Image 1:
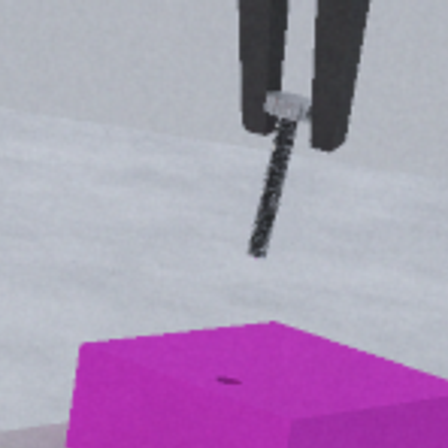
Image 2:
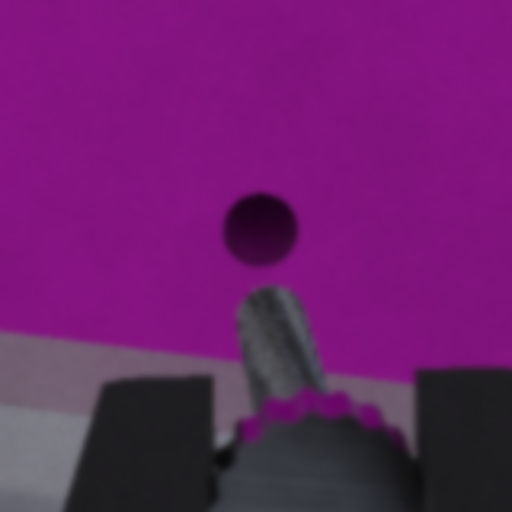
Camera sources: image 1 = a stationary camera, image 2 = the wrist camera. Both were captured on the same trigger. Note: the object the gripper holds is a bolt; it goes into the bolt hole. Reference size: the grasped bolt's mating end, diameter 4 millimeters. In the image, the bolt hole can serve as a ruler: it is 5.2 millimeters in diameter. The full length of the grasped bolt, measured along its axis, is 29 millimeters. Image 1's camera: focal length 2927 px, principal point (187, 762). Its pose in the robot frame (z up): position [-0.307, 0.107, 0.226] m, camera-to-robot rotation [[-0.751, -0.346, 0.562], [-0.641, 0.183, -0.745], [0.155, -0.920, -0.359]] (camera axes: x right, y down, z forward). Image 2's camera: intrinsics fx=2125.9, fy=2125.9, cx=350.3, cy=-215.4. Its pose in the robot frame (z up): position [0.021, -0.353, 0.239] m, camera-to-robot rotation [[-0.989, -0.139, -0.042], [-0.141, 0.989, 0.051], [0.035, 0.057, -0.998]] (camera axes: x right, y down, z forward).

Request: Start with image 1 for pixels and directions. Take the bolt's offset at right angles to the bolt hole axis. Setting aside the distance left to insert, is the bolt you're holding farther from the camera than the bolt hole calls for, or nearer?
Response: Farther
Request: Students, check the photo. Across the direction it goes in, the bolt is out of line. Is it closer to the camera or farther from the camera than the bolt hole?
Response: Farther
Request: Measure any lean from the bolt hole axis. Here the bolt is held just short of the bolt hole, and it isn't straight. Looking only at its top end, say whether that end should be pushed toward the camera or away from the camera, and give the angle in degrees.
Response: Away from the camera, 1.7°
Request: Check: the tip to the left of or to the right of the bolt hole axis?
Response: Right
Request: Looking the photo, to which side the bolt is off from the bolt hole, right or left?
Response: Right
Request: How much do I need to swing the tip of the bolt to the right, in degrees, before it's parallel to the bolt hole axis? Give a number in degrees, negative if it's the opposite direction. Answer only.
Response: 4.0
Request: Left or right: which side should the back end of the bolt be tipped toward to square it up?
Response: Left
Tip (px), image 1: (256, 256)
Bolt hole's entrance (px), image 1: (228, 381)
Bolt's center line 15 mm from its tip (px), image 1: (275, 176)
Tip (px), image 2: (270, 317)
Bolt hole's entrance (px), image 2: (260, 230)
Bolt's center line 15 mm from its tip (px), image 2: (292, 407)
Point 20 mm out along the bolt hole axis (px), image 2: (257, 321)
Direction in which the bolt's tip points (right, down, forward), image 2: [-0.11, -0.05, 0.99]
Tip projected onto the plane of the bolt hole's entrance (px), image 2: (271, 210)
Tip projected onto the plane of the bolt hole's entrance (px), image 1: (235, 381)
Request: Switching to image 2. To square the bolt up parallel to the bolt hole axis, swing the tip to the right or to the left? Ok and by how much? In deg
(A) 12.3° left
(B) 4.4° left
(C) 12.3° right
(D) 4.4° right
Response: D
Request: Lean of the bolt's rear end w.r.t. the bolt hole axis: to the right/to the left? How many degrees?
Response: 4.4° right
